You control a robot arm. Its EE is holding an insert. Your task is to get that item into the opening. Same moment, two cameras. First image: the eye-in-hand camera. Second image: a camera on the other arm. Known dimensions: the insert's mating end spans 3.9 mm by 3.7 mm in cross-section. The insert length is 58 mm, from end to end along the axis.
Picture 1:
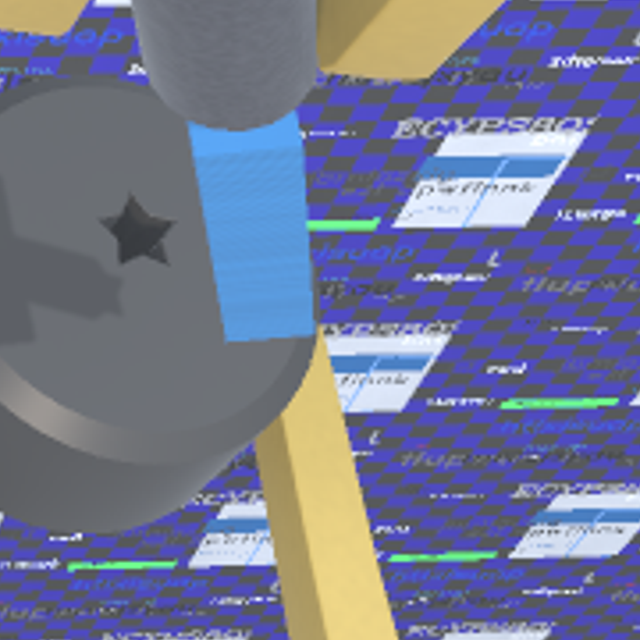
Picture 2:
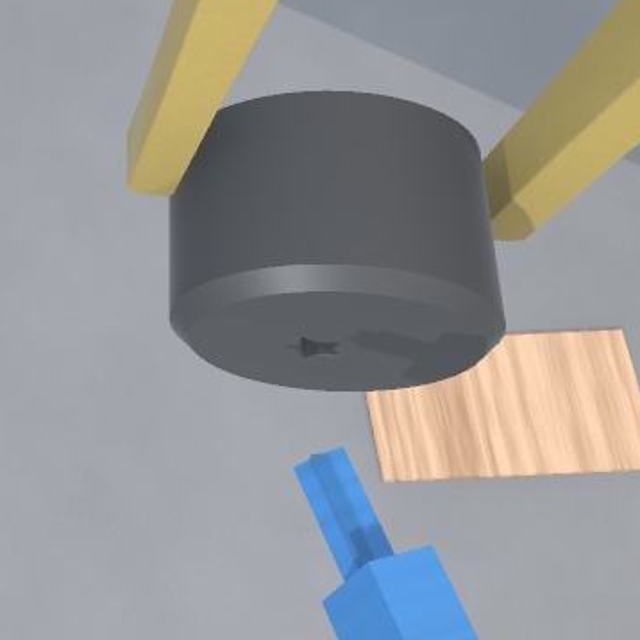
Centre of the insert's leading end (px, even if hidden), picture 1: x=257, y=285
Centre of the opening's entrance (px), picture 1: x=138, y=231
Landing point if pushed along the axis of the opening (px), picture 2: x=311, y=312
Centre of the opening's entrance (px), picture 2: x=312, y=349
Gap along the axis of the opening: 10.8 mm
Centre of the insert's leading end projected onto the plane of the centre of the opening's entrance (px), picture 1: x=198, y=349
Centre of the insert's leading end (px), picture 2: x=320, y=457
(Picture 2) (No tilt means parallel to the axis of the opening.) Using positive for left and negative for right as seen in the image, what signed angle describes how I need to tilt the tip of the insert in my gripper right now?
-22°
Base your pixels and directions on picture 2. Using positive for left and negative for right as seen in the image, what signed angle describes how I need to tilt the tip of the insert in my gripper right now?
-22°
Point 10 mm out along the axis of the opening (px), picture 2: x=320, y=477
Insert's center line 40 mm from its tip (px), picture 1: x=228, y=51
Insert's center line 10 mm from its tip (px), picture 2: x=388, y=604
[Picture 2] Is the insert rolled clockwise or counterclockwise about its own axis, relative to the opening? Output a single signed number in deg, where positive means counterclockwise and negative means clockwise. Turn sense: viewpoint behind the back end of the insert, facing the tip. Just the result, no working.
0
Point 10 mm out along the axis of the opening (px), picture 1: x=188, y=168
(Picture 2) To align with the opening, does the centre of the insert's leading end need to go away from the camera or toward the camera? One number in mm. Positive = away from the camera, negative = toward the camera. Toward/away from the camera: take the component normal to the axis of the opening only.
7.8
